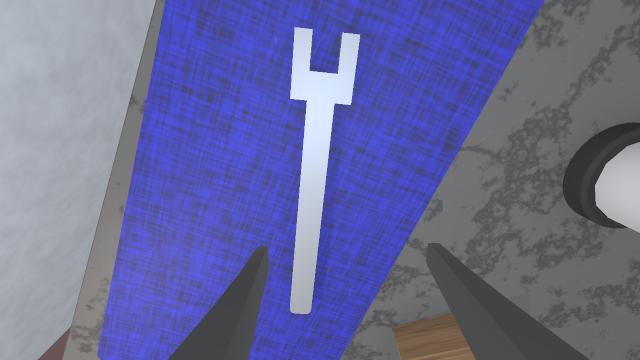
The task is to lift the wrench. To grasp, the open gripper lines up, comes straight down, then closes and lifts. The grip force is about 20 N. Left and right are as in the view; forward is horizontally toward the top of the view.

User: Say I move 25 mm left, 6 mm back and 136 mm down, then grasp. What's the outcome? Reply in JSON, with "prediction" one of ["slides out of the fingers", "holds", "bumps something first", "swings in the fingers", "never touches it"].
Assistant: {"prediction": "holds"}
